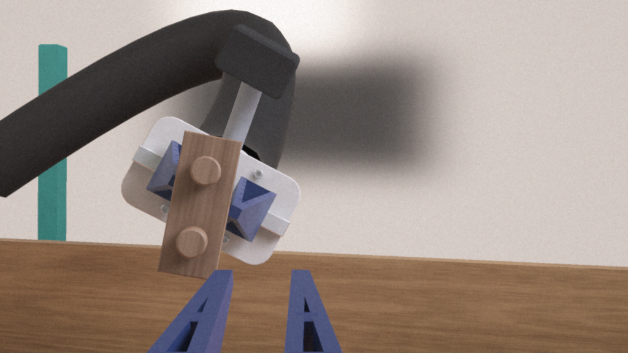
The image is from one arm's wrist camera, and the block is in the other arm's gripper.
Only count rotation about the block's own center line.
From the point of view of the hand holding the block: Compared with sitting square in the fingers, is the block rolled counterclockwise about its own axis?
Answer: no
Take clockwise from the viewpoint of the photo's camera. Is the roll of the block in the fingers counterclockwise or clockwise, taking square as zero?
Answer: counterclockwise
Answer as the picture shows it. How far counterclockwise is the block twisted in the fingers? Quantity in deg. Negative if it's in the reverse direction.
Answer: 17
